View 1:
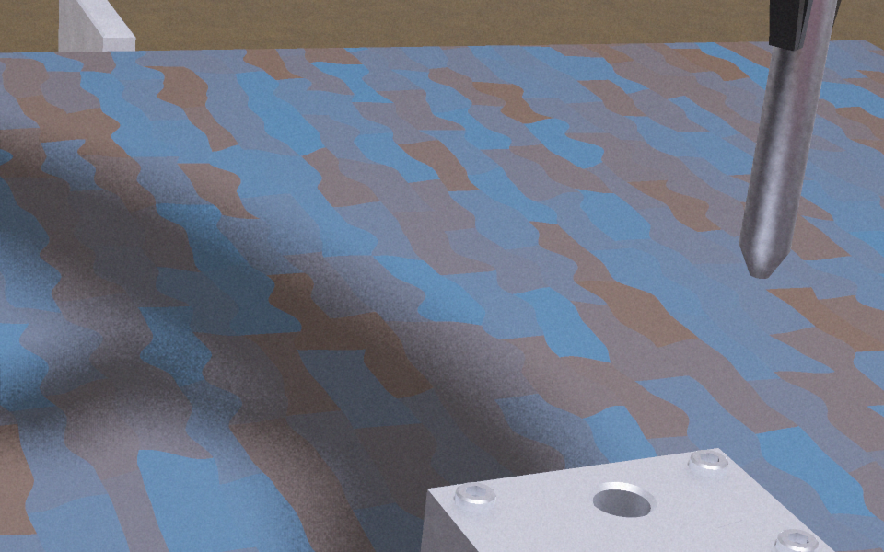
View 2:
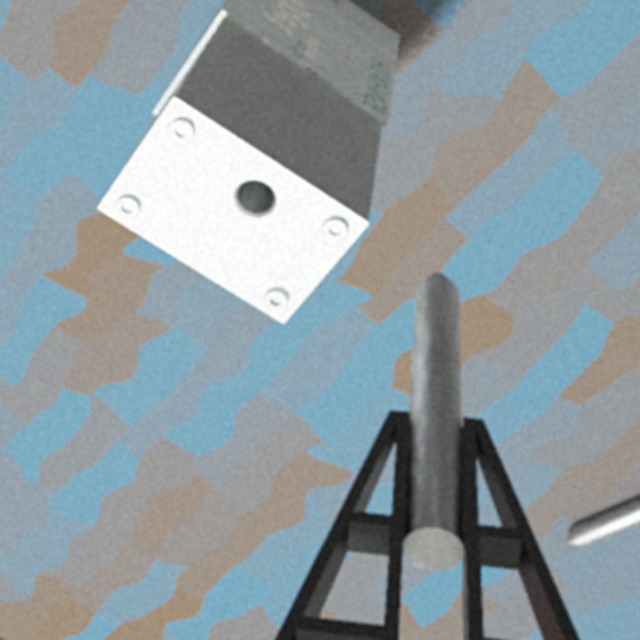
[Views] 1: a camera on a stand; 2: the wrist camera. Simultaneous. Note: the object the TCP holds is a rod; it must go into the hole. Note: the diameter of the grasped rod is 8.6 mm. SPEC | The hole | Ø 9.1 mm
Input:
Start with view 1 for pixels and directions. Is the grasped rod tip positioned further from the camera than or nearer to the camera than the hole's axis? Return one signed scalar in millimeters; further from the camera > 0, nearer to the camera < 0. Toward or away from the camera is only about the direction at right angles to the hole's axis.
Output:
39.3

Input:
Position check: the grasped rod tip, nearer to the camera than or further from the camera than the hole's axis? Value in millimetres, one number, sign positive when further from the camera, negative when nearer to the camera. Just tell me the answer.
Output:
39.3
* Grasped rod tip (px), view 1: (759, 274)
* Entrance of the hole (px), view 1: (622, 499)
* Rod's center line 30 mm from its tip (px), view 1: (790, 105)
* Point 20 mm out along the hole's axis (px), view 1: (640, 384)
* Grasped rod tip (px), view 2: (437, 278)
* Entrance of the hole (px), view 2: (255, 198)
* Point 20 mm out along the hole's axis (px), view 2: (238, 247)
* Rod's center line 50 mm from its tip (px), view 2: (434, 467)
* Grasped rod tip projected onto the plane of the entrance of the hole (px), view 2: (439, 213)
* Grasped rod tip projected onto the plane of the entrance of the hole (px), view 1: (735, 407)

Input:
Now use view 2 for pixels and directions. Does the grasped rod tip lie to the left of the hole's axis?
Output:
No

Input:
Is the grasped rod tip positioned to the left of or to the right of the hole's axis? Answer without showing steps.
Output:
Right
